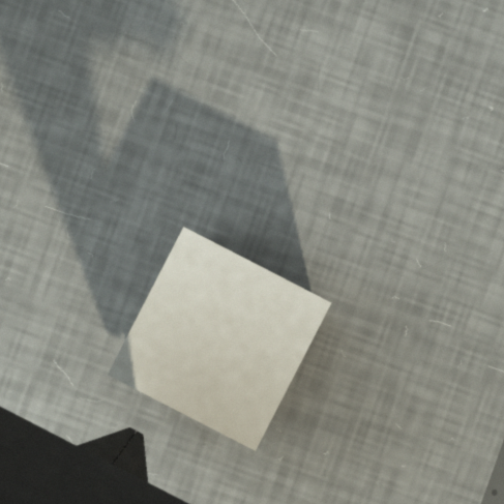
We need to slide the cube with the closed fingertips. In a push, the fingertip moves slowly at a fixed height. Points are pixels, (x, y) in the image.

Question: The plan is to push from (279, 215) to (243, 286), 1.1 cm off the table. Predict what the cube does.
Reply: It slides along with almost no turn.
